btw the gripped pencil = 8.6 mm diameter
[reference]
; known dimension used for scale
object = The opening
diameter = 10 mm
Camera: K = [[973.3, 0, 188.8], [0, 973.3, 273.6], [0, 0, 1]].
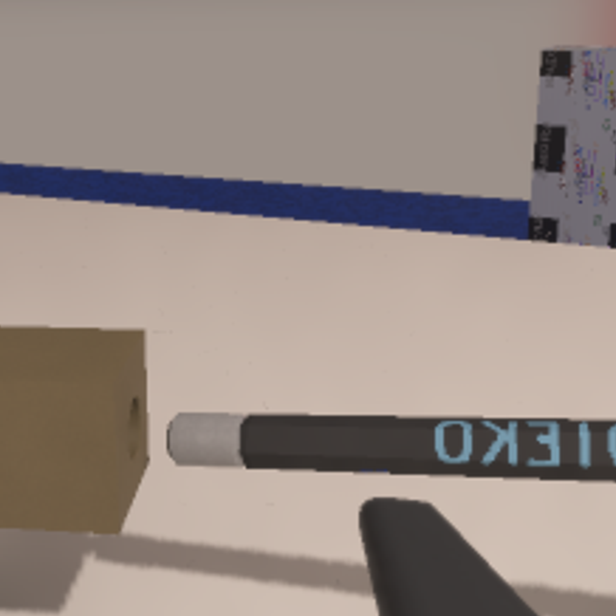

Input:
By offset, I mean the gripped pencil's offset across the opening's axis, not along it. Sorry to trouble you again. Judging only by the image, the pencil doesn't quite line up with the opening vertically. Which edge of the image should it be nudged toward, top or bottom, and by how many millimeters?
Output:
Top, 1.4 mm
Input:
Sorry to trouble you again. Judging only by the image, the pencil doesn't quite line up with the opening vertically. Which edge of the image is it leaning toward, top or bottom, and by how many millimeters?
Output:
Bottom, 1.4 mm
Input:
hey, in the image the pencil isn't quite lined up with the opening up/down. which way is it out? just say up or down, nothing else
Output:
down
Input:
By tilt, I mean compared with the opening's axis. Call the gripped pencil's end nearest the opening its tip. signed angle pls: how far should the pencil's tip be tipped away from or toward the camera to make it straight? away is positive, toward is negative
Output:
-13°
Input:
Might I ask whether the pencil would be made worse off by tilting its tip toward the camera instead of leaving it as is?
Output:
No
